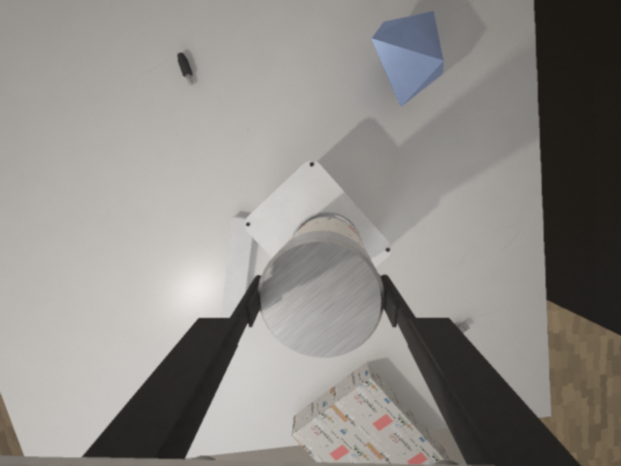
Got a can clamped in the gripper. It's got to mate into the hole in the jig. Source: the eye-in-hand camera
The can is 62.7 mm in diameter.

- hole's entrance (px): (326, 247)
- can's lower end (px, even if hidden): (326, 250)
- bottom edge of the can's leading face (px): (326, 281)
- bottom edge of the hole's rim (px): (325, 279)
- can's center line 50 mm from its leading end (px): (324, 264)
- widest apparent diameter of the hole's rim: 67 px
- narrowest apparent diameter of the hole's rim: 65 px
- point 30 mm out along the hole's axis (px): (326, 254)
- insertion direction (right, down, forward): [0.04, -0.15, 0.99]
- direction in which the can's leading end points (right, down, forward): [0.09, -0.15, 0.98]
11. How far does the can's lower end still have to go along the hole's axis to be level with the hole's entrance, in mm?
Hard to tell when looking along the axis: about 0 to 26 mm. A look from the side would settle it.
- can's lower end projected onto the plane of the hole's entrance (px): (326, 247)
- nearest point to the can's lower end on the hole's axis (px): (326, 250)
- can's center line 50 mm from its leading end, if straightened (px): (328, 264)
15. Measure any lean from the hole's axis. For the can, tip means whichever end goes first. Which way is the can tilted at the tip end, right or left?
Right
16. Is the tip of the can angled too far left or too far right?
Too far right
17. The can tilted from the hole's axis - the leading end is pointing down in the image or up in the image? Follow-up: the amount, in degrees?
0°
